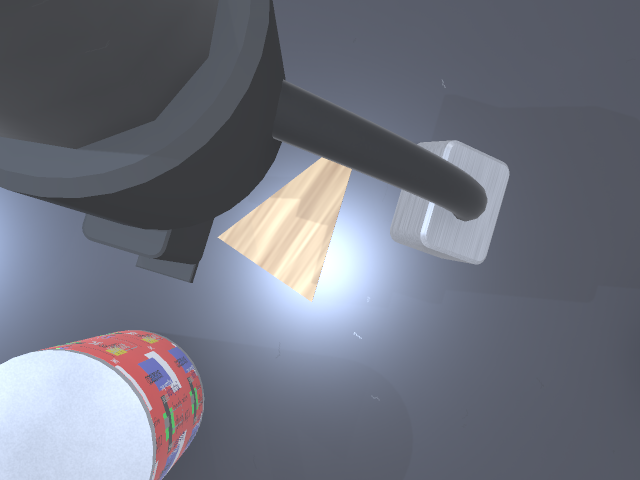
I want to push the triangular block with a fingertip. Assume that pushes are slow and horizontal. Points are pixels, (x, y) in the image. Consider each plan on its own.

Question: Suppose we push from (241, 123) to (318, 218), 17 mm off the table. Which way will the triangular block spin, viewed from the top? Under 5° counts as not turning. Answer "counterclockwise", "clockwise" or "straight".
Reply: clockwise

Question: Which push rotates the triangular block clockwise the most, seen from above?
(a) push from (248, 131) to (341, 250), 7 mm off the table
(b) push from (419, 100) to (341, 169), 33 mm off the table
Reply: (a)

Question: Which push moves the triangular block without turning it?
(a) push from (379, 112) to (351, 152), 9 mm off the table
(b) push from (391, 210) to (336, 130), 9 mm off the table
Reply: (a)

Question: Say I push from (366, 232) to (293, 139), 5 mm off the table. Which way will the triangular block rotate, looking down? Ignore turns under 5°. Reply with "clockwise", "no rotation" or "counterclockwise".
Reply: counterclockwise

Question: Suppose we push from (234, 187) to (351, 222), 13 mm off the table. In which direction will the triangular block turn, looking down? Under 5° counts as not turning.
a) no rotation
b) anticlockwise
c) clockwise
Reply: c

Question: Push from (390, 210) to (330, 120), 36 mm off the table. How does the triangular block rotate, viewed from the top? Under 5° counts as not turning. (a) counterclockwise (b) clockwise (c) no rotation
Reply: a

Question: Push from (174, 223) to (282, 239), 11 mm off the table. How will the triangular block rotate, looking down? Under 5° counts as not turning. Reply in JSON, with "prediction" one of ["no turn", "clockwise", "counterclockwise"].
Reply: {"prediction": "counterclockwise"}

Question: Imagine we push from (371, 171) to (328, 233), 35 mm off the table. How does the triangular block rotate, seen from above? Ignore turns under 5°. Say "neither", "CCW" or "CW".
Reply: neither

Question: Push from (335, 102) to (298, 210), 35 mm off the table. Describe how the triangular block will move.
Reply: It slides, and turns clockwise by about 20° (seen from above).

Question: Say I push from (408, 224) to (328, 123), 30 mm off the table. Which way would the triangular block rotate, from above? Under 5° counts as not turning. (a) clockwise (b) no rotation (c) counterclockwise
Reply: c
